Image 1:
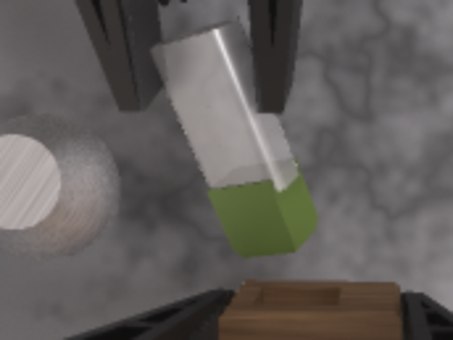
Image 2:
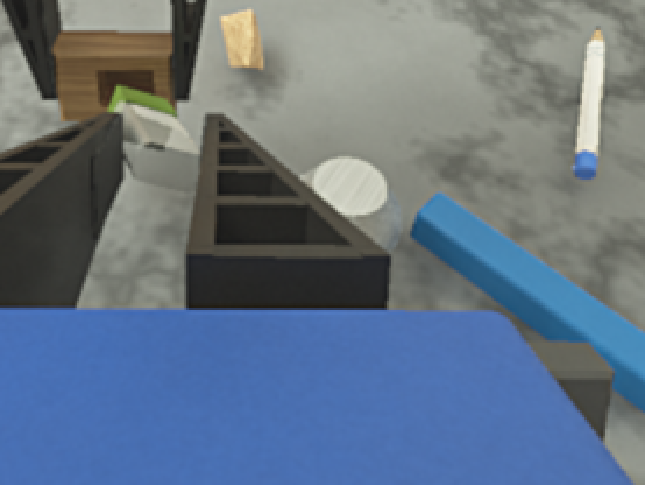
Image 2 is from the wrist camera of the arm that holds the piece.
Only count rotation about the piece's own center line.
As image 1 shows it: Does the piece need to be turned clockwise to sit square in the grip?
no
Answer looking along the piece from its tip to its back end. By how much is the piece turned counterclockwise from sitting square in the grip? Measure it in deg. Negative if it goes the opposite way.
22
